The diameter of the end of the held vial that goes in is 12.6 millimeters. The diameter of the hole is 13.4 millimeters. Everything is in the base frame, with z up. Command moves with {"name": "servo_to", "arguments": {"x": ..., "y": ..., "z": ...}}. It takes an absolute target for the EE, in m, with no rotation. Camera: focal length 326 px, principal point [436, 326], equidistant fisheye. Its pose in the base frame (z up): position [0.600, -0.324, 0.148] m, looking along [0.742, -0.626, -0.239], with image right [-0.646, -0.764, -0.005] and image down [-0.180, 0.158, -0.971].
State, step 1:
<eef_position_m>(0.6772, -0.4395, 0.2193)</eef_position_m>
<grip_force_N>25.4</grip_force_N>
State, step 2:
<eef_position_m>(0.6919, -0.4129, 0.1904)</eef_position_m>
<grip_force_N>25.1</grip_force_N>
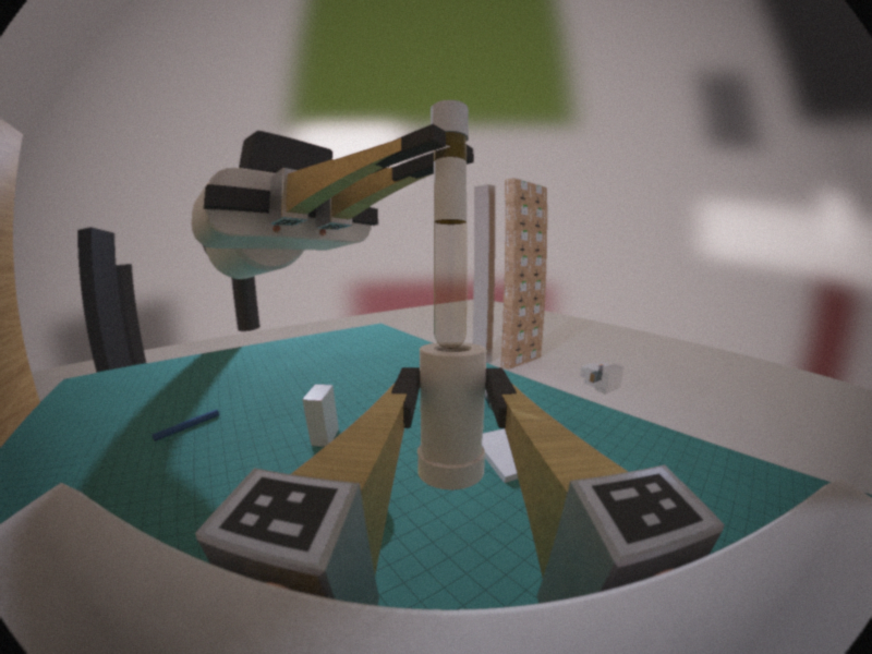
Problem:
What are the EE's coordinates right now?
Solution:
(0.6919, -0.4129, 0.1904)
